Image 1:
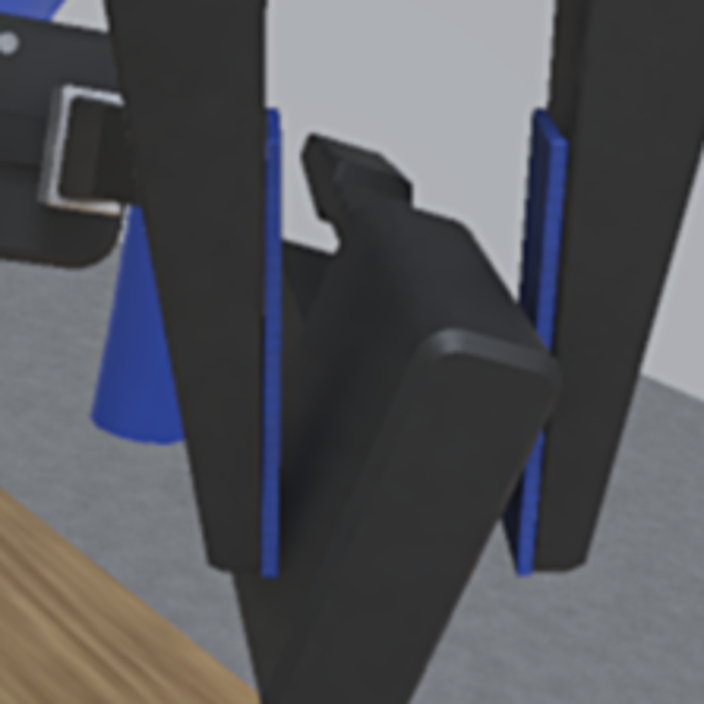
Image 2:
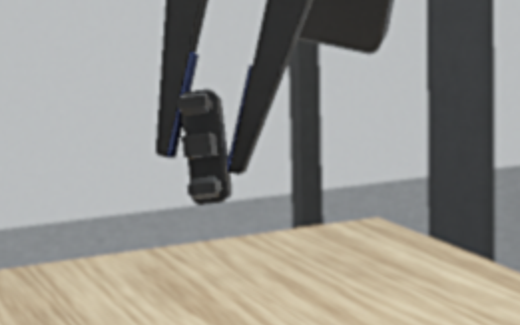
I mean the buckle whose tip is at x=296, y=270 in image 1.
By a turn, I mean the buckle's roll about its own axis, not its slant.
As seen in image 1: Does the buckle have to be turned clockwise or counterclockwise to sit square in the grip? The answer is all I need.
Counterclockwise
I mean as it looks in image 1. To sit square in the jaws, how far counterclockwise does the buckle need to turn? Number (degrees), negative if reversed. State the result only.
20
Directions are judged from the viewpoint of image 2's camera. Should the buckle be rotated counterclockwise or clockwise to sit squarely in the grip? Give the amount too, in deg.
Clockwise, 20°
